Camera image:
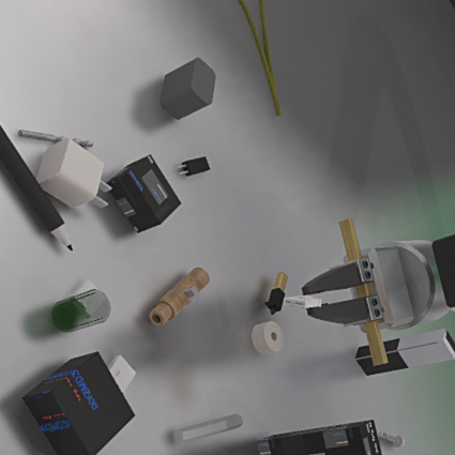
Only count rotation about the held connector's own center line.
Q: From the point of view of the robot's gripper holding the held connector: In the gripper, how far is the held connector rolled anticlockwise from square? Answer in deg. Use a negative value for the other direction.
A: 20
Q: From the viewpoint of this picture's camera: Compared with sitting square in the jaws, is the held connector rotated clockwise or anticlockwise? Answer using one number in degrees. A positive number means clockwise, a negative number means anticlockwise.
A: 20
